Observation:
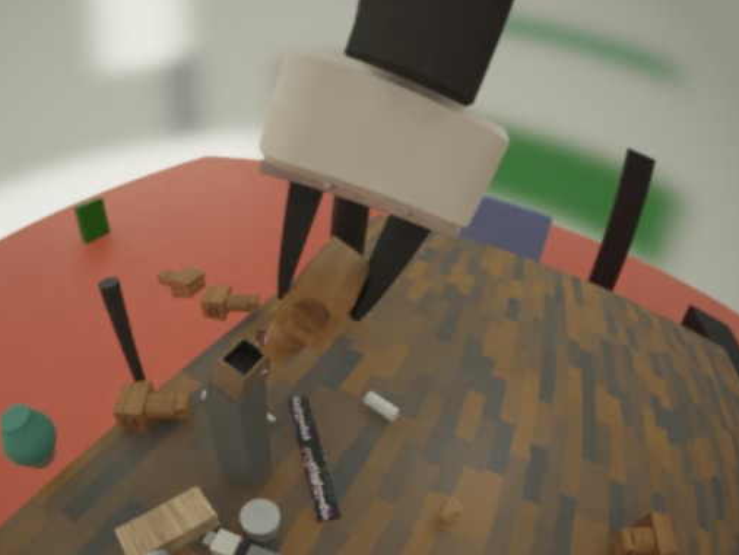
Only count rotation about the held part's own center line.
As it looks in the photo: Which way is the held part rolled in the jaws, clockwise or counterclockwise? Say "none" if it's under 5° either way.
Clockwise
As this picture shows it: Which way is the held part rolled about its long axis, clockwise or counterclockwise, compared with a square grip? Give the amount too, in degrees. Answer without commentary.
Clockwise, 18°
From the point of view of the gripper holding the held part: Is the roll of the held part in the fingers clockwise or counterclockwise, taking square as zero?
Clockwise
